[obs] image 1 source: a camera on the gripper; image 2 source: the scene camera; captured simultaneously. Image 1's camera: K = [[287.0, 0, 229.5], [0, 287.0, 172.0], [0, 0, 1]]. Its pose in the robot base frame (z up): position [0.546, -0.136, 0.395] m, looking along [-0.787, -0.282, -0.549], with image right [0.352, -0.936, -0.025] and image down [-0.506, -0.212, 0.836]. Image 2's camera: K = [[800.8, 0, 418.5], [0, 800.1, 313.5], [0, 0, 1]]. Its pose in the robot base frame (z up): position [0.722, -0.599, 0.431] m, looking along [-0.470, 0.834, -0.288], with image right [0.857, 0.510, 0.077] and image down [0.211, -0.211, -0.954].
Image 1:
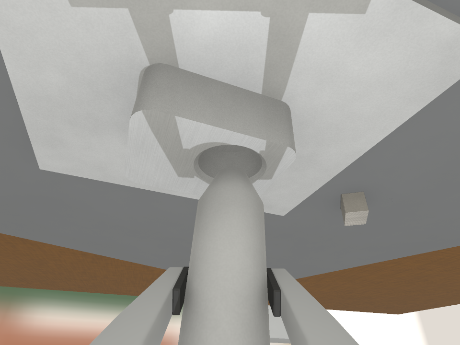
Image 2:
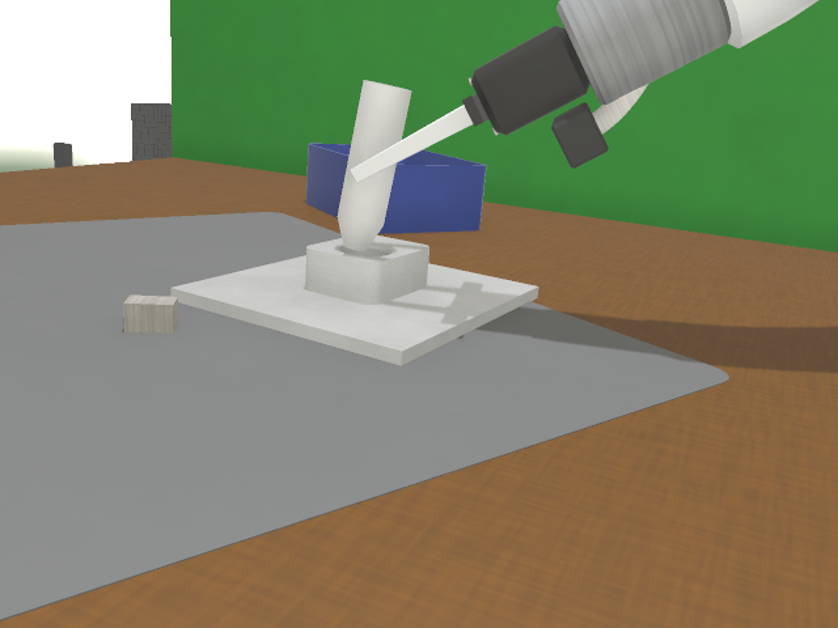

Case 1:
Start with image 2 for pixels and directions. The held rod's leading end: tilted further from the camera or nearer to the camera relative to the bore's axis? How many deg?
Further, 1 deg
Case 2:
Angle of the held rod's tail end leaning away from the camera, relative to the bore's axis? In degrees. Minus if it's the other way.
-1
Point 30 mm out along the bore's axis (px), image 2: (368, 204)
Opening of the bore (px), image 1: (230, 167)
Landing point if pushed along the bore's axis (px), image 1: (232, 175)
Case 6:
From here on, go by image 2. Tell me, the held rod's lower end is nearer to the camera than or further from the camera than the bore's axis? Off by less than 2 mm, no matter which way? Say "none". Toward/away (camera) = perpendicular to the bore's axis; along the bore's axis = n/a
none
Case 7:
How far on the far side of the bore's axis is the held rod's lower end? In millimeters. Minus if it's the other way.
0.6
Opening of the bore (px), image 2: (365, 250)
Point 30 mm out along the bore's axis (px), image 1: (228, 226)
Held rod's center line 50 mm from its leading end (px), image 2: (370, 171)
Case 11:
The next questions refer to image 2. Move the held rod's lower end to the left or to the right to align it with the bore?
Right
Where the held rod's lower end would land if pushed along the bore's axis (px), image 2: (354, 249)
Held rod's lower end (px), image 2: (355, 247)
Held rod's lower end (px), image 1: (232, 177)
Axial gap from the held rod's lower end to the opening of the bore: 1.2 mm
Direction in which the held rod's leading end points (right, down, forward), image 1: [0.04, -0.75, 0.66]
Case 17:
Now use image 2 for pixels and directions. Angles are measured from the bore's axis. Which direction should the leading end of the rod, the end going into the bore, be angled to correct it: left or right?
right
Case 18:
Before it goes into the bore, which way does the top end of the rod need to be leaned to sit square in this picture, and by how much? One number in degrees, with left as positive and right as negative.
8°
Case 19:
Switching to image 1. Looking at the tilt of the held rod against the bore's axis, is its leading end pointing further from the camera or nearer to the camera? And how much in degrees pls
Further, 8 deg
